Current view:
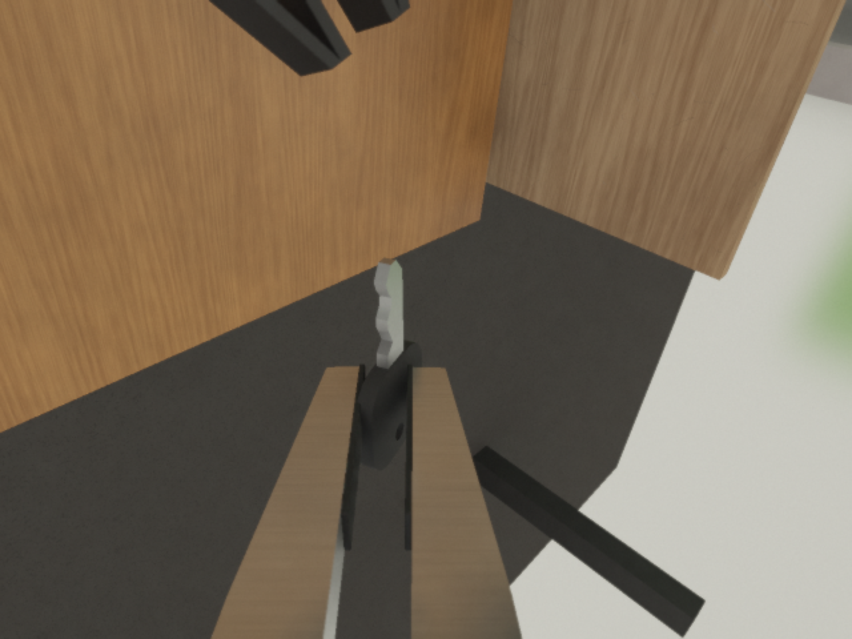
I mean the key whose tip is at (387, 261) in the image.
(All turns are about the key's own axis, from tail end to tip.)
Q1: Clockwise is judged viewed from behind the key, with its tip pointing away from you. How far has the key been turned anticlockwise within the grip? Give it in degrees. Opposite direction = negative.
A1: 24
